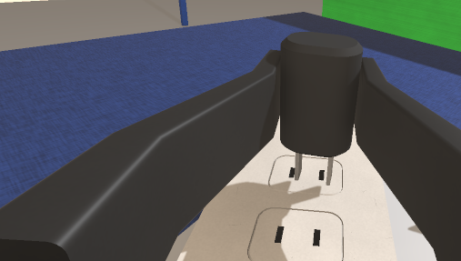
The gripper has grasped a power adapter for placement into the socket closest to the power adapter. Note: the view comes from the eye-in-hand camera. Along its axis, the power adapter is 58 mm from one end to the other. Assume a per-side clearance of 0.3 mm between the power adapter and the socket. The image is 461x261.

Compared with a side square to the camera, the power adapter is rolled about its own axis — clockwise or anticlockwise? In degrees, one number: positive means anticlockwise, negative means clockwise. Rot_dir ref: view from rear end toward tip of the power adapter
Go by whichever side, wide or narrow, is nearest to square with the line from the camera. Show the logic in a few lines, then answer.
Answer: Across its tip, its midline runs from [296, 175] to [330, 181]
Square to the camera, that would run from [295, 177] to [330, 179]
So it's rolled about 8° clockwise
Answer: -8
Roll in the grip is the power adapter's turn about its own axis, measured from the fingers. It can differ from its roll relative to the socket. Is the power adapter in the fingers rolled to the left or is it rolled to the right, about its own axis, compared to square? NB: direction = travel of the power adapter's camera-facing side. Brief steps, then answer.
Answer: Across its tip, its midline runs from [296, 175] to [330, 181]
Square in the fingers, that would run from [295, 177] to [330, 179]
So it's rolled about 8° to the left
Answer: left
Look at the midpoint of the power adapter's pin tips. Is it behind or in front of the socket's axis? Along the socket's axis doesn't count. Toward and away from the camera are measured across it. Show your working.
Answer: Tip at [313, 178], socket at [306, 173]
Gap along the axis ≈ 3.8 mm
Pushed straight in, it lands at [312, 185]
Its miss has a component of 11.8 px toward the viewer
Scale that way ≈ 1.55 px/mm
Offset = 11.8 / 1.55 = 7.6 mm
Answer: in front
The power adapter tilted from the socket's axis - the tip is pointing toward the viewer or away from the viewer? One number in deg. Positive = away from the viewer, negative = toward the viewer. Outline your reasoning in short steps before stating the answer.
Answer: Tip at [313, 178]
50 mm back along its center line: [321, 61]
If it were straight, that would be at [322, 61]
The difference has a component of 0.6 px toward the viewer
At about 0.96 px/mm, that's 0.6 / 0.96 = 0.6 mm
Its rear end leans asin(0.6 / 50) = 1° that way, so its tip points away from the viewer
Answer: 1
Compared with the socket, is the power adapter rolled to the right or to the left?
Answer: left
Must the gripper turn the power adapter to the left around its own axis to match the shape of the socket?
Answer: no
